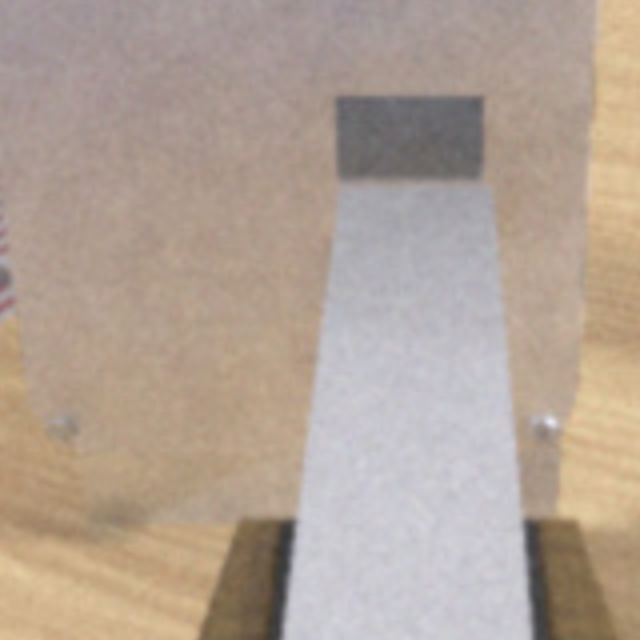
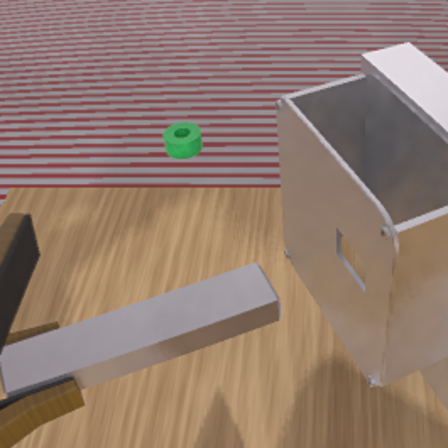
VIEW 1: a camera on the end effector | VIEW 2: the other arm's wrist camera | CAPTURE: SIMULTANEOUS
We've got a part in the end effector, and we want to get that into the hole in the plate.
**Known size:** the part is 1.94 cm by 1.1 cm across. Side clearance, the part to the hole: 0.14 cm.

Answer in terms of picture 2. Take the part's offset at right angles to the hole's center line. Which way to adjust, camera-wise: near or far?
Far.

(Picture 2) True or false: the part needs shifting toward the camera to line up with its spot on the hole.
False

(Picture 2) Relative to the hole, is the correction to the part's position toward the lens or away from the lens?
Away from the lens
